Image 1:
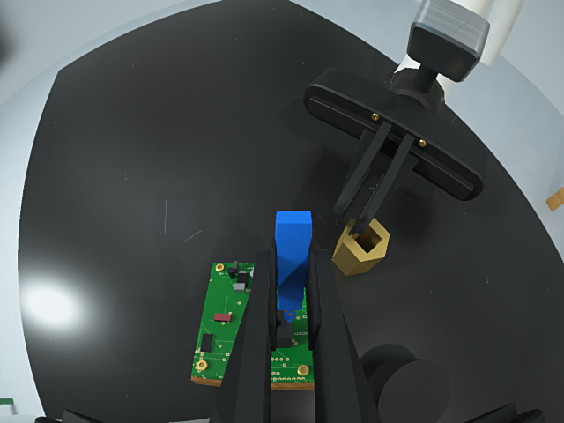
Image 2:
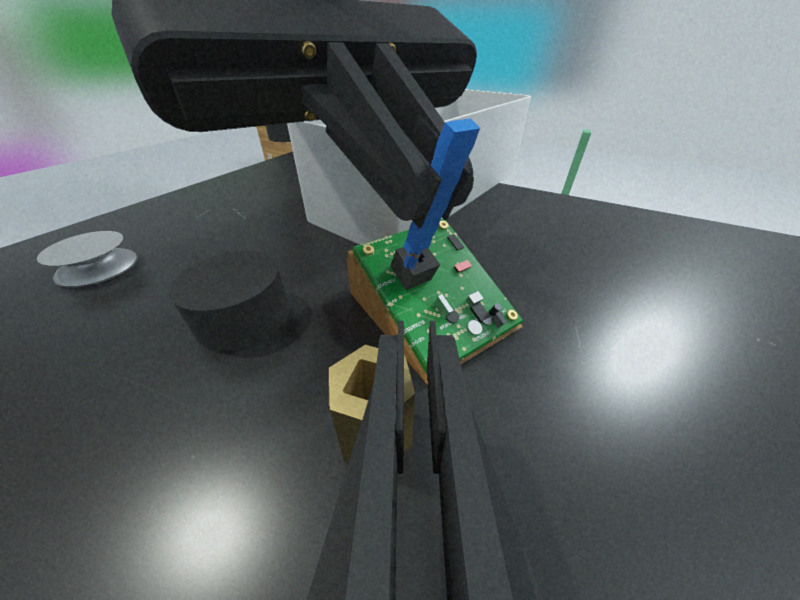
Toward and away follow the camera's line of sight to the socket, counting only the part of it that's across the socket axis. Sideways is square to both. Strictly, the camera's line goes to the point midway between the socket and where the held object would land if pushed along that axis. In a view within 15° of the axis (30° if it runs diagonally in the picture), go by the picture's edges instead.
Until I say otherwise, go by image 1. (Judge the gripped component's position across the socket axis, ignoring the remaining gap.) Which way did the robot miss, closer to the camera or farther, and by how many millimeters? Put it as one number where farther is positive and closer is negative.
+2.5 mm
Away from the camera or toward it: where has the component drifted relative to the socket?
Away from it
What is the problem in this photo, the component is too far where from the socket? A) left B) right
B
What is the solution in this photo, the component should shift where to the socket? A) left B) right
A
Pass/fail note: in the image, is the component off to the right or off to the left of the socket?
Off to the right
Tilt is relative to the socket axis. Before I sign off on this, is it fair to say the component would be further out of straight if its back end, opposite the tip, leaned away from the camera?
No
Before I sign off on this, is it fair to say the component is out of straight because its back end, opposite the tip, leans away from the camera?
No
